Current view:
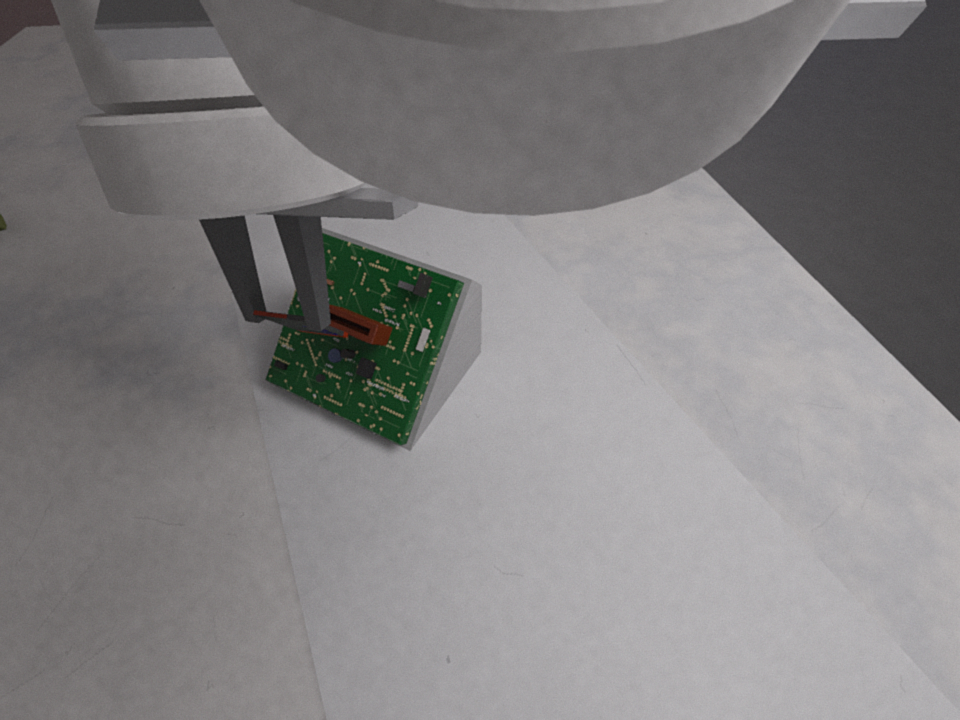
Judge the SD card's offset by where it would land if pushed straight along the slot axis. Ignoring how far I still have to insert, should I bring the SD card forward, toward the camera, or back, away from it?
I should bring it forward.
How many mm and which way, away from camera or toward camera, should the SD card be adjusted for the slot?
4.1 mm toward the camera.
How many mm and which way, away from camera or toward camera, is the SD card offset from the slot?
4.1 mm away from the camera.
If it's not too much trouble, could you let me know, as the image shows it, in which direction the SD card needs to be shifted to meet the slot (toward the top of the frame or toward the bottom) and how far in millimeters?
Toward the top of the frame, 5.7 mm
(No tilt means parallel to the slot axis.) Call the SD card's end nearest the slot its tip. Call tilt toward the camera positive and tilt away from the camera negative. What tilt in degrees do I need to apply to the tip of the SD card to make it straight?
+2.2°
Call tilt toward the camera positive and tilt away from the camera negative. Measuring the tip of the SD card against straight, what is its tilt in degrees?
-2.2°
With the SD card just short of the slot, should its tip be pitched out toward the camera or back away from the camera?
Out toward the camera
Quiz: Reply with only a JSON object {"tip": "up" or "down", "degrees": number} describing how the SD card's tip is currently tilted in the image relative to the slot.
{"tip": "down", "degrees": 7.5}
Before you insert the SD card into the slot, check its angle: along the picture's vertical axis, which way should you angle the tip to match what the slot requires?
Up
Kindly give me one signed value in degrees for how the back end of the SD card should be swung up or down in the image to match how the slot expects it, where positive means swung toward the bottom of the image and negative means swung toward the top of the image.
+7.5°
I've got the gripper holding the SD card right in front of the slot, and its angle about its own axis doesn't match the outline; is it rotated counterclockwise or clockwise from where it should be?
It's rotated 13.4° counterclockwise from where it should be.
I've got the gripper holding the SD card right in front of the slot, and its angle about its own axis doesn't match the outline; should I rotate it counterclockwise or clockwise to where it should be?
Rotate it 13.4° clockwise.
